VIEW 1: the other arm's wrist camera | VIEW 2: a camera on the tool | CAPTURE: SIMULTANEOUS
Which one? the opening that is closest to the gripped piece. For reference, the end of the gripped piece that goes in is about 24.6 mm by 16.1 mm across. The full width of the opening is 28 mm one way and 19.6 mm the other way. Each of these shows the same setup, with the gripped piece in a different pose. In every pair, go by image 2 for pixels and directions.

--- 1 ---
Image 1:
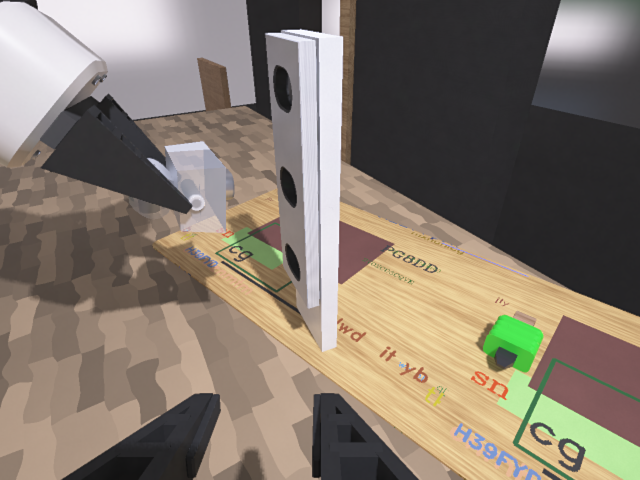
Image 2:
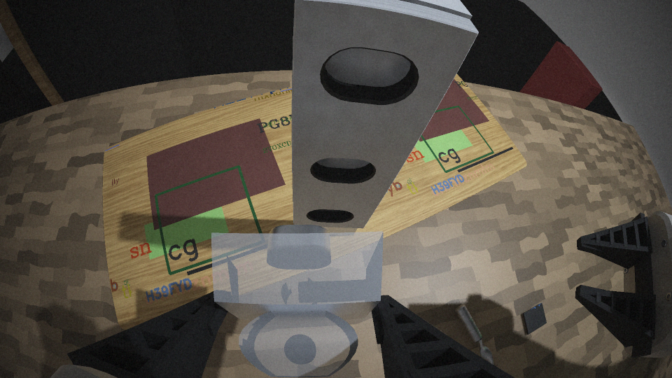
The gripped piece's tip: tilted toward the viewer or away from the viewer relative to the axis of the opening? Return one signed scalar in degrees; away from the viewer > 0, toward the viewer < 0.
+8.5
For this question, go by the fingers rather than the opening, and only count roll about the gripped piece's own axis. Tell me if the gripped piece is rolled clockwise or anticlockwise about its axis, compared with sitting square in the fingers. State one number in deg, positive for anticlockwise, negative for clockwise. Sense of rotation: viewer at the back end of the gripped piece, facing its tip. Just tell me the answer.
-3.5
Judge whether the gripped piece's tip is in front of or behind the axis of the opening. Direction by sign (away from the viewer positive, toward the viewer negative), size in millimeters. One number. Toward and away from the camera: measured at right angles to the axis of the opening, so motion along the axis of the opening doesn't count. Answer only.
-2
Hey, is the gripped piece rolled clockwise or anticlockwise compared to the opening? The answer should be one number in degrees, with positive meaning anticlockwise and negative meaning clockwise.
+3.5
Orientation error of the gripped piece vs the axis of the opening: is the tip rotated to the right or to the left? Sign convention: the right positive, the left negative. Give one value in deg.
-2.9
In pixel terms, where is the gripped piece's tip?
[298, 233]
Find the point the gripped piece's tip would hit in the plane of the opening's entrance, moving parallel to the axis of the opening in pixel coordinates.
[302, 168]

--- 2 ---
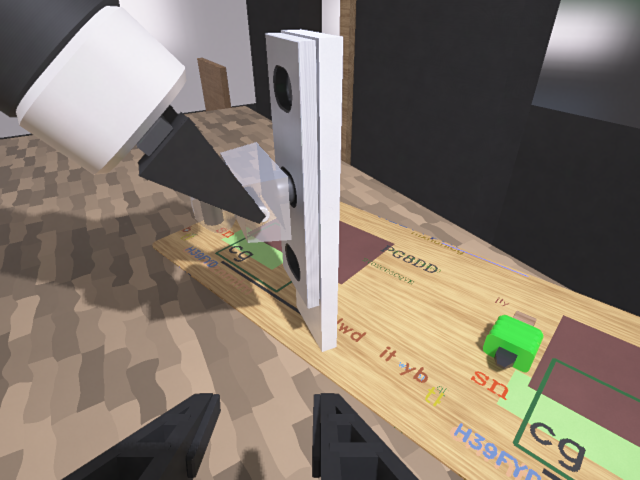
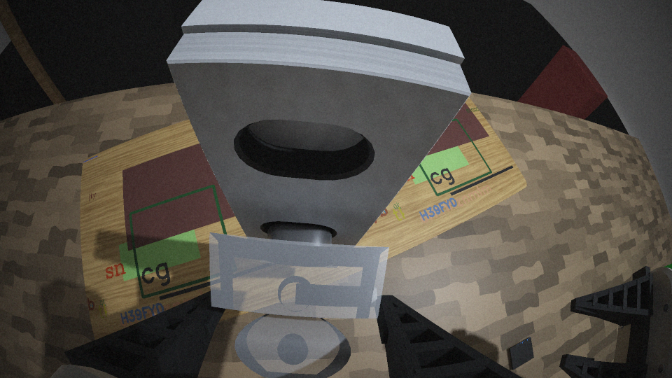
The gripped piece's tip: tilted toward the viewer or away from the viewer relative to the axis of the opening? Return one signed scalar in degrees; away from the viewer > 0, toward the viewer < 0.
0.0
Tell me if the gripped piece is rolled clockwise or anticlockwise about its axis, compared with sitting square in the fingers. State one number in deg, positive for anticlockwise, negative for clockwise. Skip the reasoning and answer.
-8.2
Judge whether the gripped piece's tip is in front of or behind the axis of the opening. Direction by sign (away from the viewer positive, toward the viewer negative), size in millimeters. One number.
-1
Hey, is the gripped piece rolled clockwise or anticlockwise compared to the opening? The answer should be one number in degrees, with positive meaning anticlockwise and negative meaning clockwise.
0.0
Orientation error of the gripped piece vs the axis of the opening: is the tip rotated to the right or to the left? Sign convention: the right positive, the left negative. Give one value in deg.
+0.1
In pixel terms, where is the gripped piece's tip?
[299, 231]
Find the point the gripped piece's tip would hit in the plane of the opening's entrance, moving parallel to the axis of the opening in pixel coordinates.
[300, 230]
